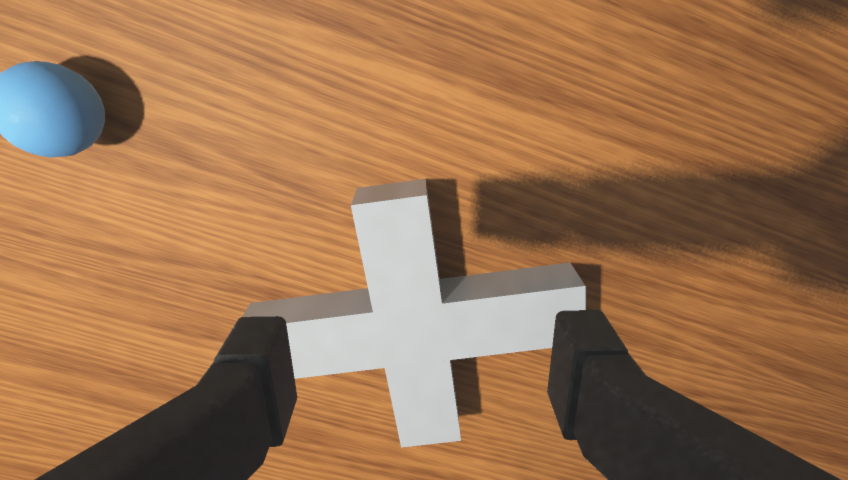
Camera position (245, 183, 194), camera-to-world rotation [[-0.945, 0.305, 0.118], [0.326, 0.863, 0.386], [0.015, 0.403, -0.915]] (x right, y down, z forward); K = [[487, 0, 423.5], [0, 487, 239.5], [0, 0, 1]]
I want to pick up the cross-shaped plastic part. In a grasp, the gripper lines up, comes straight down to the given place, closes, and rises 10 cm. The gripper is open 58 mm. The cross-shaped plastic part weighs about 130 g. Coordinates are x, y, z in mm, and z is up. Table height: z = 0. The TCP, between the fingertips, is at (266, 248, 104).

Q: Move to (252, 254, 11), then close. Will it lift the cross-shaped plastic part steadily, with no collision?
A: No

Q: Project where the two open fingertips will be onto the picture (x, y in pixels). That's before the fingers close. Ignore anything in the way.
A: (386, 215) and (530, 212)

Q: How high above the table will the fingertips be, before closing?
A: 11 mm
